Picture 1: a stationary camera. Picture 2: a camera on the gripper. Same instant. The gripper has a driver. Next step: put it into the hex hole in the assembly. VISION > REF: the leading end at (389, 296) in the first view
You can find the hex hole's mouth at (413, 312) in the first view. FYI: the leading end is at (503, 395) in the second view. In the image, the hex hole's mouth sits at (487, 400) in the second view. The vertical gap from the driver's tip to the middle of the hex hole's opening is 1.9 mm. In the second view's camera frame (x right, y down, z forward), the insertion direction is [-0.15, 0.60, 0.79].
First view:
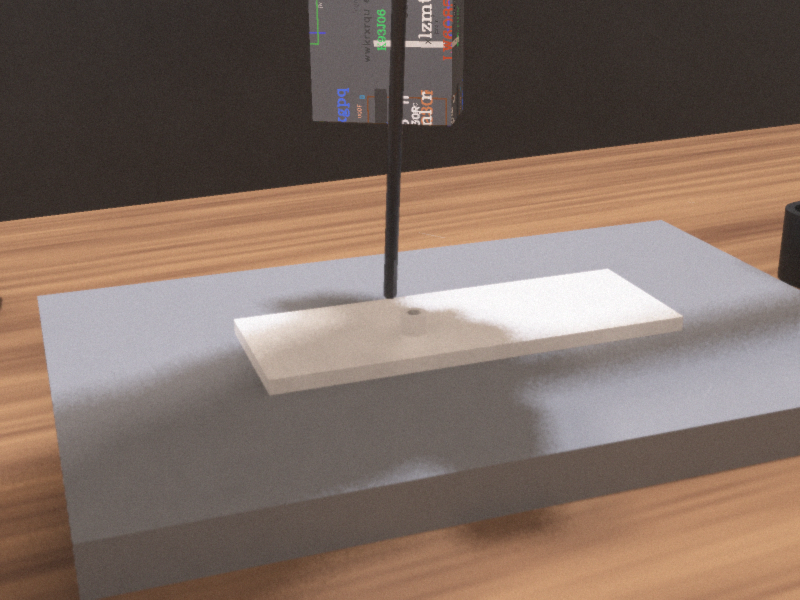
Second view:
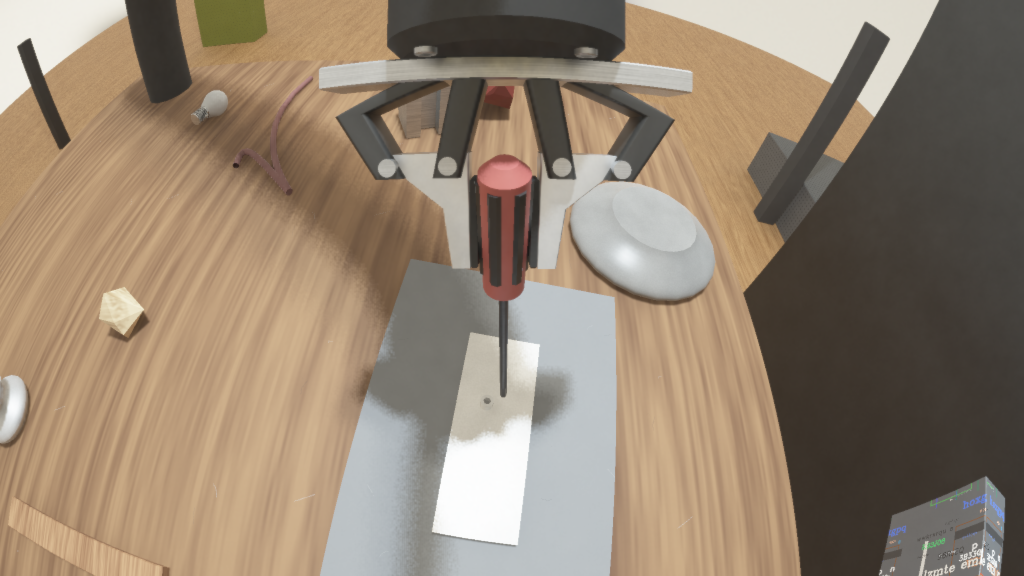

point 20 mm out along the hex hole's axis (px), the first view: (413, 228)
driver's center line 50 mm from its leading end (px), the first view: (396, 85)
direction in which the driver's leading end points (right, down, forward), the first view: [-0.03, 0.88, 0.47]
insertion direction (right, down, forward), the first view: [0.01, 0.93, 0.36]
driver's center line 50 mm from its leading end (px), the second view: (503, 338)
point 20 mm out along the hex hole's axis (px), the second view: (491, 383)
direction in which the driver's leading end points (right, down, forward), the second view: [-0.02, 0.62, 0.79]
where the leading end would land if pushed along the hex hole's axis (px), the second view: (502, 396)
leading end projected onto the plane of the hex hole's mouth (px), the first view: (390, 304)
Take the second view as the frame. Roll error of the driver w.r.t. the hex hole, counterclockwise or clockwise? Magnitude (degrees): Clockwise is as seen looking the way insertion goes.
Hard to tell from this view: somewhere between 11° clockwise and 24° counterclockwise. I'd look again from closer, or from another side.
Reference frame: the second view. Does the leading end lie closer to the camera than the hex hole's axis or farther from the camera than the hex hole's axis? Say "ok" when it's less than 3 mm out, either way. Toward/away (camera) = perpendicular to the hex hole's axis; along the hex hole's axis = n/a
farther
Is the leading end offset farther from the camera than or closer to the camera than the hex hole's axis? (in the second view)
farther
